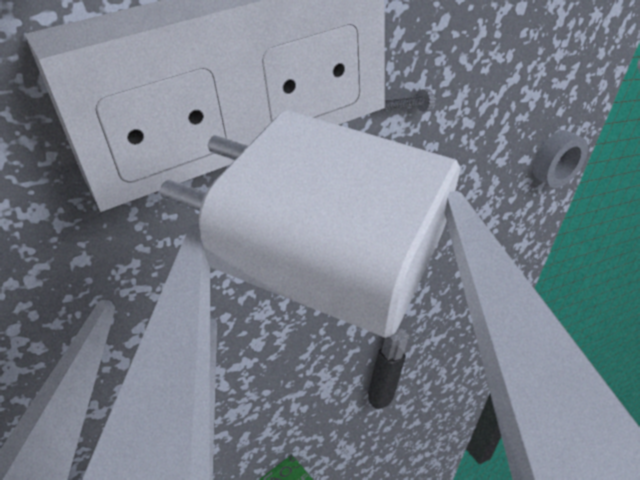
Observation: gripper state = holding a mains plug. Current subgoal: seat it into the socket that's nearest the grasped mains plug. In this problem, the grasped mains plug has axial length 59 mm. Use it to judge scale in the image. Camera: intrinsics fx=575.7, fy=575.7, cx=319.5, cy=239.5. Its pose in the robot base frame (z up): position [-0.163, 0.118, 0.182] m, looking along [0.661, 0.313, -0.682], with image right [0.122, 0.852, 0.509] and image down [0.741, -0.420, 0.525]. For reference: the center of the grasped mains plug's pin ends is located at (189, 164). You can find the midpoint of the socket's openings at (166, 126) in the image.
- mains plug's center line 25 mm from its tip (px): (283, 197)
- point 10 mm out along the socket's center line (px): (177, 140)
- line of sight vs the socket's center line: 29.0°
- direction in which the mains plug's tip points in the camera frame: [-0.90, -0.33, 0.28]
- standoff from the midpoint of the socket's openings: 41.8 mm
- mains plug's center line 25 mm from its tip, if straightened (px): (232, 217)
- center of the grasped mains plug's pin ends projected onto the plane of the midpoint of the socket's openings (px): (137, 100)

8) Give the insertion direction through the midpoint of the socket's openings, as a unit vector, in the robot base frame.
[0.00, 0.00, -1.00]

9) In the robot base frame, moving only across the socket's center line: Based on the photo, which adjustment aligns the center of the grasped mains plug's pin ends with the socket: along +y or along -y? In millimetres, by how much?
5.4 mm +y

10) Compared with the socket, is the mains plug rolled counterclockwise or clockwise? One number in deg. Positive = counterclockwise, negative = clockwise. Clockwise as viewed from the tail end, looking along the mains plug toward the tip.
0.0

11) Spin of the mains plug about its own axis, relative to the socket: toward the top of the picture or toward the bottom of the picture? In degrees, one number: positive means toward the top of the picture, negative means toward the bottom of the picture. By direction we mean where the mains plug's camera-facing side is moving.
0.0

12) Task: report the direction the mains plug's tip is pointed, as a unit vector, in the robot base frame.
[-0.16, -0.54, -0.82]

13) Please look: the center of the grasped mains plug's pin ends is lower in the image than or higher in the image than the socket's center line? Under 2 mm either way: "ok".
higher

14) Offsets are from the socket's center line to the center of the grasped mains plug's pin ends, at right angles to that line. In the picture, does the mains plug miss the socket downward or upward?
It misses upward in the picture.
